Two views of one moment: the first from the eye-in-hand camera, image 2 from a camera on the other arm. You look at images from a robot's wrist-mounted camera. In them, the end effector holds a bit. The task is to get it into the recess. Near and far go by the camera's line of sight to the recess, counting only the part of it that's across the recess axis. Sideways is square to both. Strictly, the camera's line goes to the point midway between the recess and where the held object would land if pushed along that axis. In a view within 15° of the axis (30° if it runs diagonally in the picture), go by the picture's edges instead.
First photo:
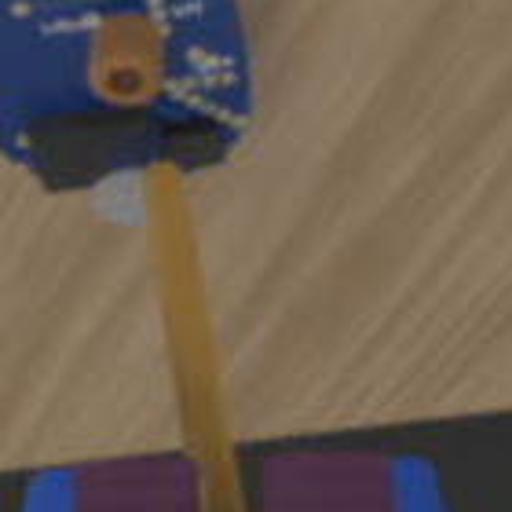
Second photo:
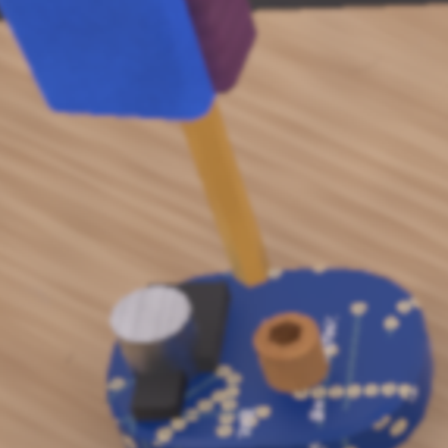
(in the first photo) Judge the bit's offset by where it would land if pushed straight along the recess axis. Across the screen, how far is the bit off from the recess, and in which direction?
3.1 mm to the right
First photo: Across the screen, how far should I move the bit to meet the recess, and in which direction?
3.1 mm to the left
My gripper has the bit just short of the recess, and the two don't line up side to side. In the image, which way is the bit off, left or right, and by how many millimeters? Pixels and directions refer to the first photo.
Right, 3.1 mm
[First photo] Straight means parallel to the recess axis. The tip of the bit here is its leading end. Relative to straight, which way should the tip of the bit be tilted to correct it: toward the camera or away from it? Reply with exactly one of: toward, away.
toward
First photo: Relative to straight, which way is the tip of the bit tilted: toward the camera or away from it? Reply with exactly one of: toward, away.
away
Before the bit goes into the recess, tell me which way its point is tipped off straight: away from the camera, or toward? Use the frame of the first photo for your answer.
Away
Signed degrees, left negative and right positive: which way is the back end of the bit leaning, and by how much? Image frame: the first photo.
+7°
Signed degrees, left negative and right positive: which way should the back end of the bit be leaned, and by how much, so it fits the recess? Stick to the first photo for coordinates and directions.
-7°
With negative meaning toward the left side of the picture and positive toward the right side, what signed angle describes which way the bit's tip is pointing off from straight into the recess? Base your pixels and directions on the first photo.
-7°
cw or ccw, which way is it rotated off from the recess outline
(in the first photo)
cw
